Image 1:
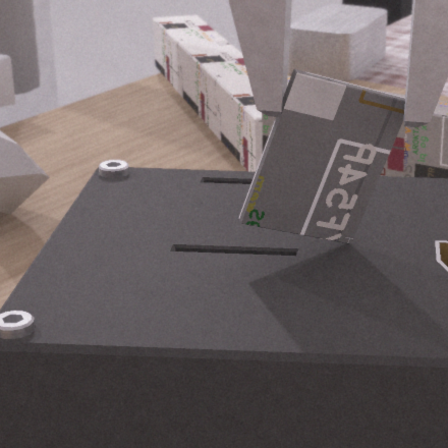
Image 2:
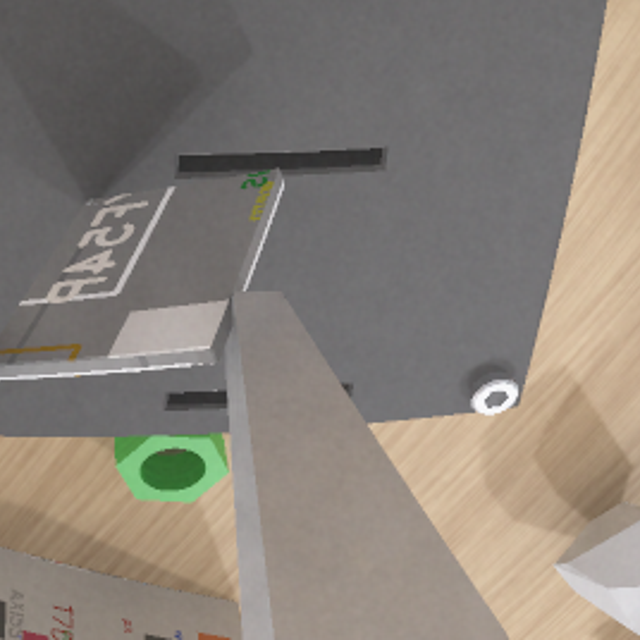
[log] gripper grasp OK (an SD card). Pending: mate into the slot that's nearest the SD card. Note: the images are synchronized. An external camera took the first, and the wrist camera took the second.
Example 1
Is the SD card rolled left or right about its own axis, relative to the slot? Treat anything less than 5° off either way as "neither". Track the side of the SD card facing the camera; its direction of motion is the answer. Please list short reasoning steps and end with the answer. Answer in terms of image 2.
Across its leading end, its midline runs from (90, 206) to (282, 175)
Matched to the slot, that would run from (83, 174) to (286, 208)
So it's rolled about 21° left
So: left

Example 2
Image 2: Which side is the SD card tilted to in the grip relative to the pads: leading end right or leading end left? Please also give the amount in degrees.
17° right

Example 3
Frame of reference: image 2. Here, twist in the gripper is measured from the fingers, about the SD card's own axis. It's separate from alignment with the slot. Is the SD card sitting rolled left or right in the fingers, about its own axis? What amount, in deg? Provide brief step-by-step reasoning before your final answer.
Across its leading end, its midline runs from (90, 206) to (282, 175)
Square in the fingers, that would run from (83, 174) to (286, 208)
So it's rolled about 22° left
So: 22° left

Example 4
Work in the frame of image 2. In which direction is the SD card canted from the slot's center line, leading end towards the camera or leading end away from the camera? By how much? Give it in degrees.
6° away

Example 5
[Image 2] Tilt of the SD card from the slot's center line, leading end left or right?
right
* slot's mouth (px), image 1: (235, 250)
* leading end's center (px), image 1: (295, 232)
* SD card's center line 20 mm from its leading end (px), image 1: (331, 142)
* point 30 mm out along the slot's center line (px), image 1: (231, 103)
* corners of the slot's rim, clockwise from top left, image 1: (175, 245), (296, 249), (296, 254), (173, 250)
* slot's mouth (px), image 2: (282, 163)
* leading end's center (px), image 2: (183, 192)
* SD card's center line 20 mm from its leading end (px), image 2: (131, 293)
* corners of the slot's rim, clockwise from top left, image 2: (179, 157), (383, 150), (381, 167), (178, 175)
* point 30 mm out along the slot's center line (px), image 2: (329, 326)
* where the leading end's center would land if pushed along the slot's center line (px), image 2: (180, 174)
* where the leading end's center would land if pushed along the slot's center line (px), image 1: (295, 249)
